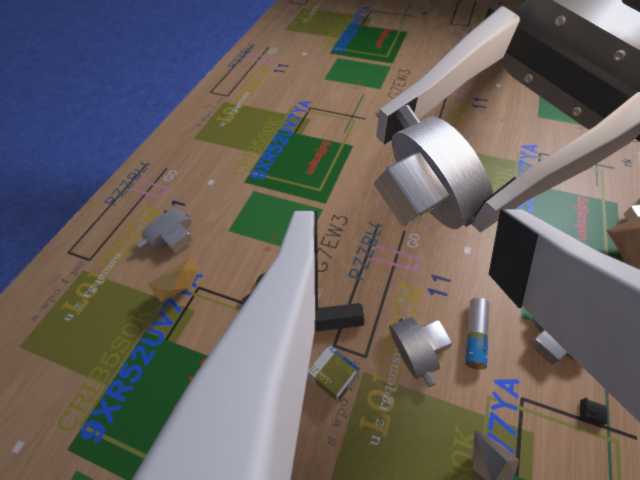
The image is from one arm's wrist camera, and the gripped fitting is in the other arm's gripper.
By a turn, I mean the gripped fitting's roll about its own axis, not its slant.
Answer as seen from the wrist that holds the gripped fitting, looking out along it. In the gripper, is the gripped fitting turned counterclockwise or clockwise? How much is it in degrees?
Counterclockwise, 17 degrees
